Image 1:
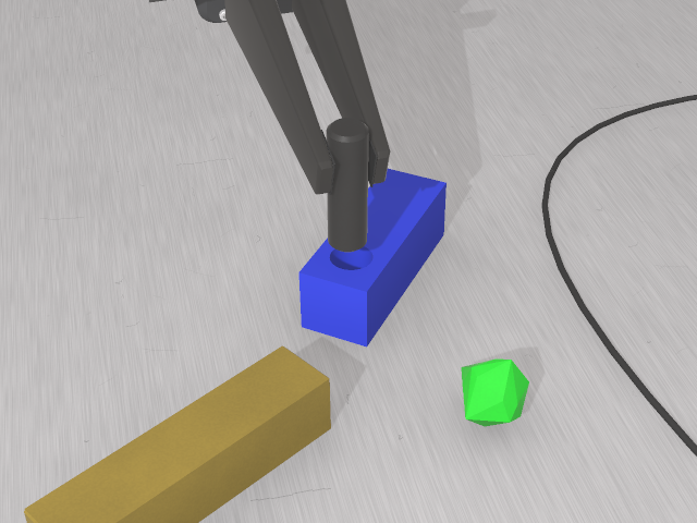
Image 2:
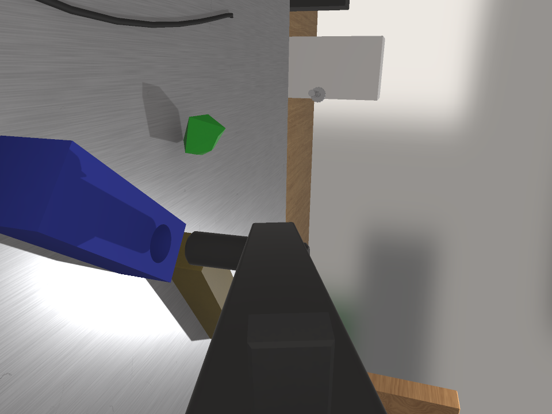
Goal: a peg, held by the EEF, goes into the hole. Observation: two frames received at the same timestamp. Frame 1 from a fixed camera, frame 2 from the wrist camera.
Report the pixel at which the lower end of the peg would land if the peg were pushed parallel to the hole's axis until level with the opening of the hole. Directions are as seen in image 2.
(167,244)
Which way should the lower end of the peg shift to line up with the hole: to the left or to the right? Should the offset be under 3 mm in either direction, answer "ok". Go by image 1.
ok
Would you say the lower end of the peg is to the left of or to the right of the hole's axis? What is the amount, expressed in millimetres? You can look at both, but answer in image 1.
1 mm left
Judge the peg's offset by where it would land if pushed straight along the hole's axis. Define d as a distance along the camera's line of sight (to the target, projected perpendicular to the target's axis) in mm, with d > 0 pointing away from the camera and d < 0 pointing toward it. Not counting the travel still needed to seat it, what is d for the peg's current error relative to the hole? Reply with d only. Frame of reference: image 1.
-5
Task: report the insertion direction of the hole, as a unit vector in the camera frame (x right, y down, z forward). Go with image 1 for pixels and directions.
[0.01, 0.79, 0.61]
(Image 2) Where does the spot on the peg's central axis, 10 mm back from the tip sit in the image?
(214,250)
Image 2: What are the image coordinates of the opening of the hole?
(161,243)
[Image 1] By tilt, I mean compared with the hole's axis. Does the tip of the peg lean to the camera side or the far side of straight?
It leans to the far side, by 3°.
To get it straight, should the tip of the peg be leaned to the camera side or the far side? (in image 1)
Lean it 3° to the camera side.
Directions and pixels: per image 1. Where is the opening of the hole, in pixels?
(351,256)
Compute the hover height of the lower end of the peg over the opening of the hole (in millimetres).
10
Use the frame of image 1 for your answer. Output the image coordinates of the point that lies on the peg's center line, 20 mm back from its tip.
(347,195)
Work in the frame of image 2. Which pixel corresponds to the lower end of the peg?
(190,247)
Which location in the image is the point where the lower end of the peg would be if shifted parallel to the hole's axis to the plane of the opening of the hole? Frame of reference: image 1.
(347,265)
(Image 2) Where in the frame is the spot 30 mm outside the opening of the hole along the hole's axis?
(232,253)
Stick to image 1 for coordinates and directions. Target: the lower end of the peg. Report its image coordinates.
(347,242)
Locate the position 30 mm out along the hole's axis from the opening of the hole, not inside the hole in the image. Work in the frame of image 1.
(350,185)
